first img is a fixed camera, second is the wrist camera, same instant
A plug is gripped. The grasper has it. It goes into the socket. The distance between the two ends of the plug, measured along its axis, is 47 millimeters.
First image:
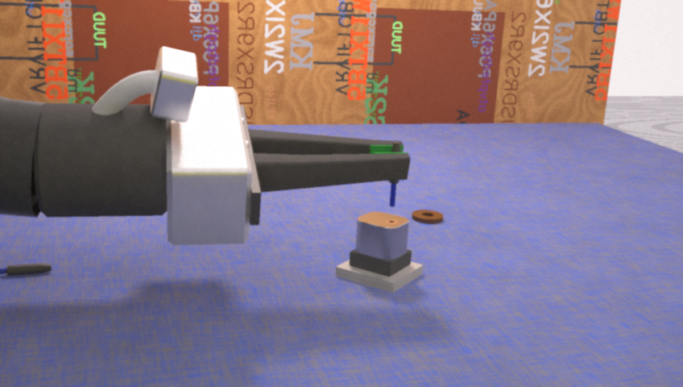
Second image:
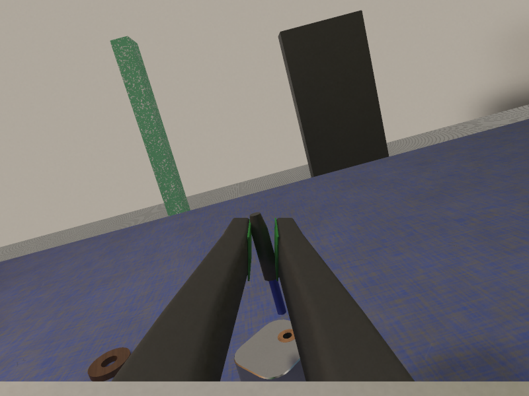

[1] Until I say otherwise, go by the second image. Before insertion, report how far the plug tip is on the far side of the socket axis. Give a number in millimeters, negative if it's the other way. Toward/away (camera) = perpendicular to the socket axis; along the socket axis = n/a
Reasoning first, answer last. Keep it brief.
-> The second image: leading end at [282, 313], socket at [287, 335]
The first image: leading end at [392, 206], socket at [391, 221]
Let g be the gap along the axis, d the offset away from the second image's camera, and s the offset to the right in the second image
s ≈ 0.4 mm
In the second image it looks 9.2 mm out along the axis: 0.82 g + 0.57 d = 9.2
In the first image it looks -0.4 mm across the axis (right is positive): 0.93 d + 0.38 s = -0.4
Solving: g = 11.6 mm, d = -0.6 mm
Final answer: -0.6

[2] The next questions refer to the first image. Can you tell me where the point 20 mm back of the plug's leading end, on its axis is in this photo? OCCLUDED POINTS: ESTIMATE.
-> [394, 179]

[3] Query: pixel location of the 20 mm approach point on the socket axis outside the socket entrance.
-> [393, 195]

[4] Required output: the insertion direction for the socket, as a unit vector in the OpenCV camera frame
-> [-0.05, 0.96, 0.28]

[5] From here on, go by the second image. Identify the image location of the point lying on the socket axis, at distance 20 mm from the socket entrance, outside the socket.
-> [276, 296]

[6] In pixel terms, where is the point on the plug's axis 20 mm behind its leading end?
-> [271, 272]

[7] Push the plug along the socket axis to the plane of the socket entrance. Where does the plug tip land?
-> [288, 336]

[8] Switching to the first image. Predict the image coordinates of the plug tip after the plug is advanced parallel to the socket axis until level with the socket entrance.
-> [391, 221]
